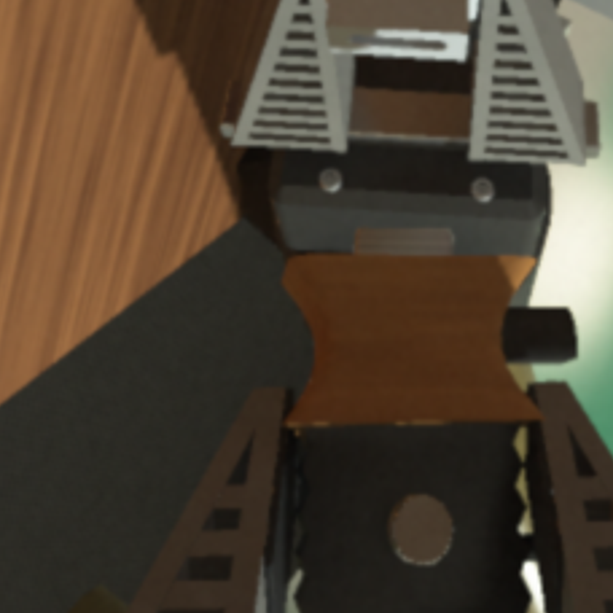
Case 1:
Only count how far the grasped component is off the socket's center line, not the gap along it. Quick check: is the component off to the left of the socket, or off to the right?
It's off to the right.
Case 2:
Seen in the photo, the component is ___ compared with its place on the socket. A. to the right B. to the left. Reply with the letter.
A
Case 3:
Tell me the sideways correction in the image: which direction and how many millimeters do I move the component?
Left, 3 mm
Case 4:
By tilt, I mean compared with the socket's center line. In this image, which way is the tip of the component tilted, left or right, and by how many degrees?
Left, 5 degrees
